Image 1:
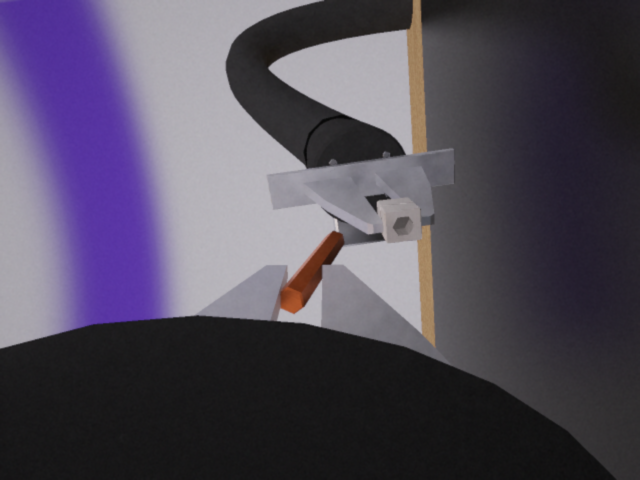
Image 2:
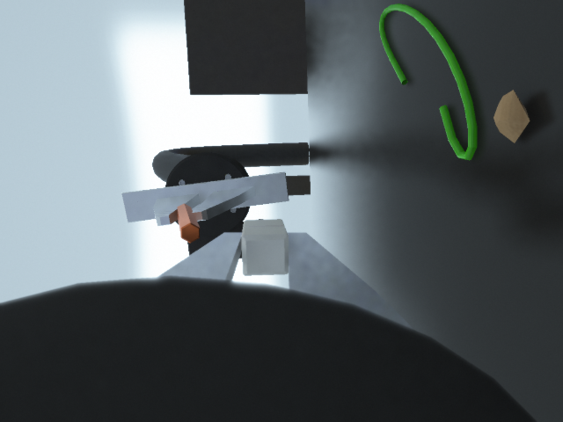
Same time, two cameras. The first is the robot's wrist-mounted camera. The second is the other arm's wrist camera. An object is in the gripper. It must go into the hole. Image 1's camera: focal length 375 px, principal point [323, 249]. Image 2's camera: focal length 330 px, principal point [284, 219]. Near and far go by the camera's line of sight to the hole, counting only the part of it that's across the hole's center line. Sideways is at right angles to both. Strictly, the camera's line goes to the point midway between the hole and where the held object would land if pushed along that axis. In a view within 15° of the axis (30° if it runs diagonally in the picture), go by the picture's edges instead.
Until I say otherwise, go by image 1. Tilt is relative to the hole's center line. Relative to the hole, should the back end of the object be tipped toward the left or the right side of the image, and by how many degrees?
Toward the right side, 13 degrees

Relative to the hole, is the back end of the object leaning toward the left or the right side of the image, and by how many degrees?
Toward the left side, 13 degrees

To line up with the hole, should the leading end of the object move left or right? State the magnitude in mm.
Right, 27.1 mm

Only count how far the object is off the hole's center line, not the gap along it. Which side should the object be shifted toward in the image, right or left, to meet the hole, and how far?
Right, 27.1 mm
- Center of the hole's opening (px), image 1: [403, 226]
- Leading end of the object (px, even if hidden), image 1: [335, 239]
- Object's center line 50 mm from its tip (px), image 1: [296, 293]
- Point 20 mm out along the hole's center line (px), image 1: [414, 240]
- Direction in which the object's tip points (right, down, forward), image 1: [0.25, -0.32, 0.91]
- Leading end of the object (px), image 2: [190, 233]
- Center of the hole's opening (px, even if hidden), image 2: [263, 236]
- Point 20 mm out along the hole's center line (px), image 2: [262, 224]
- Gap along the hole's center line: 3.3 mm
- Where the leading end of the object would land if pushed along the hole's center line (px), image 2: [188, 235]
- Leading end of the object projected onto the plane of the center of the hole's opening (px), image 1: [335, 237]

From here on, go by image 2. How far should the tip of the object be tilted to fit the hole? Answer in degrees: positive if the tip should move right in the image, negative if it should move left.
-13°

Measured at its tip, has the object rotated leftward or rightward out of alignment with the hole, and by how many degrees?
Rightward, 13°

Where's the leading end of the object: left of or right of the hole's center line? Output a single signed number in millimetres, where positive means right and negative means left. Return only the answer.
-26.7

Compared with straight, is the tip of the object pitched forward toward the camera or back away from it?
The tip is pitched forward toward the camera.

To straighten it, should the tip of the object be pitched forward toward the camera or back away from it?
The tip should be pitched back away from the camera.
